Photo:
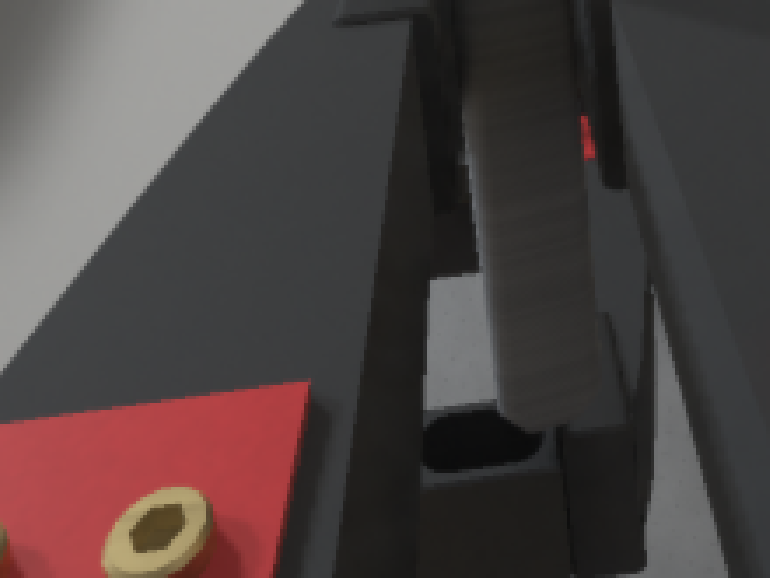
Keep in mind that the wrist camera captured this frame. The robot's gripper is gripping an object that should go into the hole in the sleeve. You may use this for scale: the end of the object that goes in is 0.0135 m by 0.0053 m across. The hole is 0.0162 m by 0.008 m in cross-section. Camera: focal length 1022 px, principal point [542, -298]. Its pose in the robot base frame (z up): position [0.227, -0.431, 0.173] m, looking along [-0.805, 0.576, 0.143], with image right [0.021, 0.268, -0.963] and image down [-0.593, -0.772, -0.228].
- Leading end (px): [552, 414]
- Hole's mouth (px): [481, 438]
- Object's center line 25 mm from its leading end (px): [536, 256]
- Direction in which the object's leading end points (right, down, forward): [0.08, 0.95, 0.29]
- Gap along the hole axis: 2 mm
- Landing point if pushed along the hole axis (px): [553, 427]
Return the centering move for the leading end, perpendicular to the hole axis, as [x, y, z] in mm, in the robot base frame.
[-0.3, -3.4, 8.4]
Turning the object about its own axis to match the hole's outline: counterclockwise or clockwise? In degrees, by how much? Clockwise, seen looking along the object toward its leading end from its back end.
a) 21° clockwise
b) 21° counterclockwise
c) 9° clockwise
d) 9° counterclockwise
c
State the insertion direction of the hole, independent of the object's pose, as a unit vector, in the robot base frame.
[-0.76, -0.59, -0.27]
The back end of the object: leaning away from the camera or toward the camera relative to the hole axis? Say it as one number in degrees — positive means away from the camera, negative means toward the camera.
-3
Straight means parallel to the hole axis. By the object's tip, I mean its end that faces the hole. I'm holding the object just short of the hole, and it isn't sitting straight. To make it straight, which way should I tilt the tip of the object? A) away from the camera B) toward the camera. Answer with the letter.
B
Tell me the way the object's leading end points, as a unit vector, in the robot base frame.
[-0.80, -0.55, -0.25]
